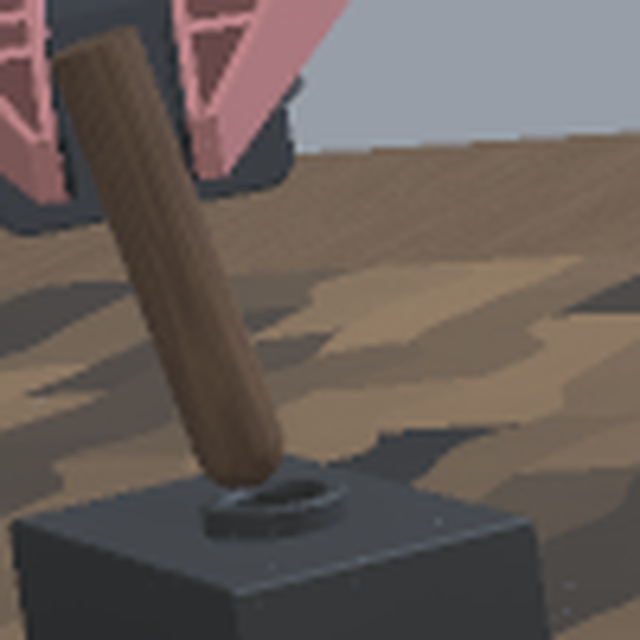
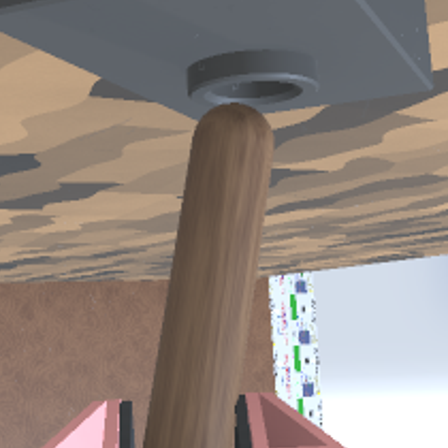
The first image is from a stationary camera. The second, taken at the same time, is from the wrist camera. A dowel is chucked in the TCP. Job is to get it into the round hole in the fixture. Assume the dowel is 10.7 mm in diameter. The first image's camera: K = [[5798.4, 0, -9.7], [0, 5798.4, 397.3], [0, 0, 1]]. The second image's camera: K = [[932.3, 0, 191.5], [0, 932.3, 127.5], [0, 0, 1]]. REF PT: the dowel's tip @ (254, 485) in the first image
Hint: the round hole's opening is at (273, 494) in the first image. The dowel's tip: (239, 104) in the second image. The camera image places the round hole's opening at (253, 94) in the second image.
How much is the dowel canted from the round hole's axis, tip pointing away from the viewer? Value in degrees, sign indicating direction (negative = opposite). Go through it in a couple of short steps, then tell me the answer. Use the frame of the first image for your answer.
If it were straight, the dowel would be seen about 78° from end-on
It's seen about 79° from end-on
Its rear end leans 79 - 78 = 1° away from the viewer, so its tip points toward the viewer
So: -1
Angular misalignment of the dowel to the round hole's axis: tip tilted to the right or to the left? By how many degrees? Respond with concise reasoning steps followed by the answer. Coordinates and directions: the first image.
Tip at (254, 485)
50 mm back along its center line: (105, 81)
If it were straight, that would be at (192, 60)
The difference has a component of 89.1 px to the left
At about 8.79 px/mm, that's 89.1 / 8.79 = 10.1 mm
Its rear end leans asin(10.1 / 50) = 12° that way, so its tip points to the right
So: 12° right
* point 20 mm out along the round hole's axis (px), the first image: (248, 325)
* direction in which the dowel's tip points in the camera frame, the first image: [0.35, 0.92, 0.17]
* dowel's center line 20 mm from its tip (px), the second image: (215, 257)
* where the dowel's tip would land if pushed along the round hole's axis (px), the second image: (238, 94)
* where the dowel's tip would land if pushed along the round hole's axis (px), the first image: (256, 497)
